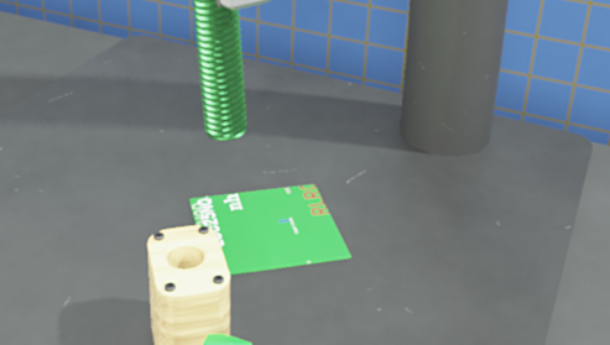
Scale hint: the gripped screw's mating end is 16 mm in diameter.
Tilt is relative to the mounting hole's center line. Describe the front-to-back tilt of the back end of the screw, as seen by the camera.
Leaning toward the camera
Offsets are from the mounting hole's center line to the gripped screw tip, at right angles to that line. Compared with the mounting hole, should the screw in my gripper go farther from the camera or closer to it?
It should go farther from the camera.
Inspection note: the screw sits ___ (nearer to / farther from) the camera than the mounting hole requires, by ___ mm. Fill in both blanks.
Nearer to, 32.4 mm
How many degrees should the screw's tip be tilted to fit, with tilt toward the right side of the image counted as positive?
-4°
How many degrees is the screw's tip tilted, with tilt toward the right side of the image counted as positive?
4°
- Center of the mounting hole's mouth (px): (185, 255)
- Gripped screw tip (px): (226, 130)
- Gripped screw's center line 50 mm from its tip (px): (216, 7)
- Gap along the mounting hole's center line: 82.4 mm
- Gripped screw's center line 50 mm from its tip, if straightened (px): (226, 5)
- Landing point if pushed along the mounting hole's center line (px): (225, 303)
